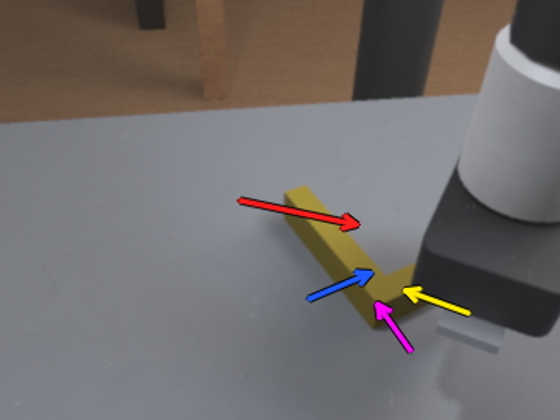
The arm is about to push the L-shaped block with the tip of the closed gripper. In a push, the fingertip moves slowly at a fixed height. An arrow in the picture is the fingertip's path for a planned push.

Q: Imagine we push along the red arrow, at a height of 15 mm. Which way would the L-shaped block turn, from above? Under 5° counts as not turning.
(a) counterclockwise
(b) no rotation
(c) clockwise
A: c
